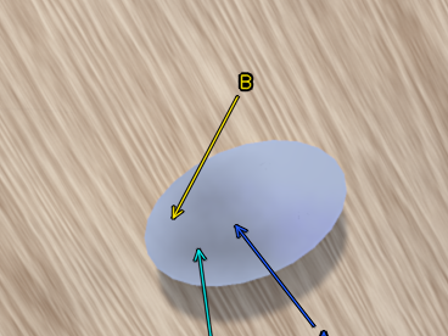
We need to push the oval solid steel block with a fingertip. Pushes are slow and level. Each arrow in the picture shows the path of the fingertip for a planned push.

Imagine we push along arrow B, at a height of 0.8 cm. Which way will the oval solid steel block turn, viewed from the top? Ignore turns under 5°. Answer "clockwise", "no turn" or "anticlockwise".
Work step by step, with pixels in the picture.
The push goes from (237, 96) to (173, 217).
In the picture, it goes mostly down.
The center of mass is at (242, 213).
The push's line passes left of the center of mass.
Pushing down, left of the center of mass, turns it counterclockwise.
Answer: anticlockwise
